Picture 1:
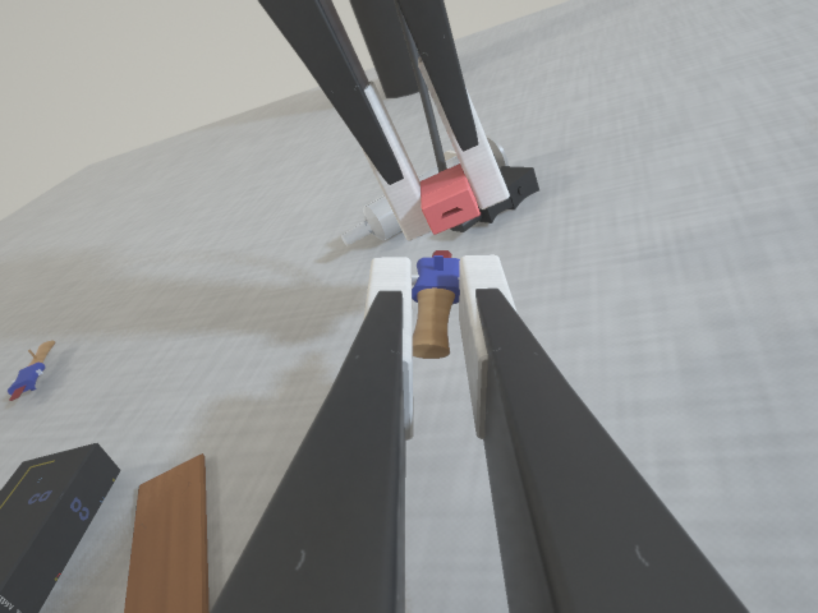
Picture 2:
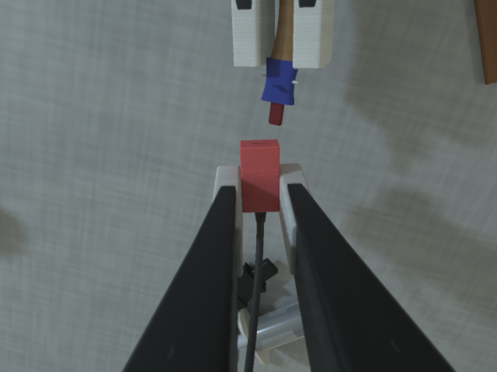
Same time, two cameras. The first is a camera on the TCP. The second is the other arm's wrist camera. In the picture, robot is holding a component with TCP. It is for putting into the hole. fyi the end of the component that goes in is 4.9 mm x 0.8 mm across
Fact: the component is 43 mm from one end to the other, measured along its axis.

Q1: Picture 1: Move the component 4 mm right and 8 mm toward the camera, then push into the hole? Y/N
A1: No. Tilt the component's rear end 7° right and 3° toward the camera, pivoting on its tip. Turn it 23° counterclockwise, as seen from its rear end. Then make that move, and guide it straight in.
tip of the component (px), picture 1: (442, 251)
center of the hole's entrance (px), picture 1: (450, 212)
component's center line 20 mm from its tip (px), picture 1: (436, 291)
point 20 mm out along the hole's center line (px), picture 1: (456, 242)
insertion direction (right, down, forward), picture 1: [0.01, -0.45, 0.89]
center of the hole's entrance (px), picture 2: (259, 143)
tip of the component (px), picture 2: (274, 124)
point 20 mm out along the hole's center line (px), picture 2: (258, 81)
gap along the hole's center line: 4 mm
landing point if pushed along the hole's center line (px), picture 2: (274, 135)
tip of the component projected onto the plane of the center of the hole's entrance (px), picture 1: (441, 245)
